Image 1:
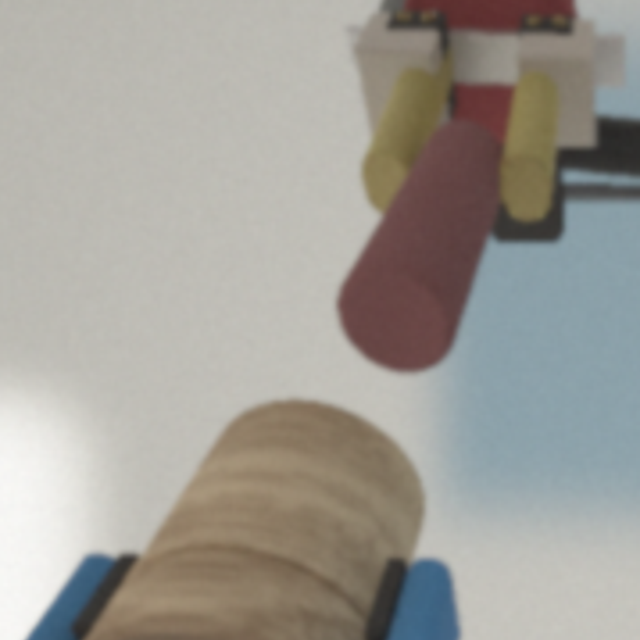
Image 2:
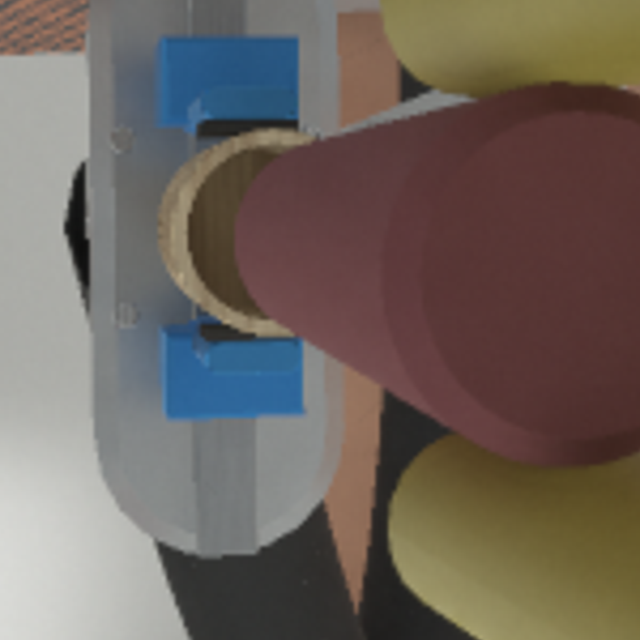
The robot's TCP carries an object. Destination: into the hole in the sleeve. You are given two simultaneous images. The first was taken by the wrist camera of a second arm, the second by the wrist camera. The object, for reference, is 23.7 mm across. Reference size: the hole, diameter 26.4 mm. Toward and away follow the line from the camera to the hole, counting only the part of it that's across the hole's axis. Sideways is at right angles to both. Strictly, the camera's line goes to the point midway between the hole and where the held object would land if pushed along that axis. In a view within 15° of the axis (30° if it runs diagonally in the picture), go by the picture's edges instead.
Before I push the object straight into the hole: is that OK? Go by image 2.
Yes. It's lined up and straight, so push it straight in.
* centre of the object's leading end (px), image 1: (395, 323)
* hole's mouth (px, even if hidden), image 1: (321, 490)
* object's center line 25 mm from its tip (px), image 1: (417, 273)
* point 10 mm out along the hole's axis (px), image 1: (337, 454)
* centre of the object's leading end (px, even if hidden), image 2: (333, 239)
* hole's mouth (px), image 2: (276, 232)
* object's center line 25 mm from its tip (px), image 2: (367, 244)
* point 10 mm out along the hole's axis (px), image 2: (284, 233)
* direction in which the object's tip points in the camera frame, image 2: [-0.23, 0.01, 0.97]
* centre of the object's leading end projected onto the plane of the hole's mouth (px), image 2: (279, 232)
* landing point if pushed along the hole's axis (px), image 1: (321, 488)
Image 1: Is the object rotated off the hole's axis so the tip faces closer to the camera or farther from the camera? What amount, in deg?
0°
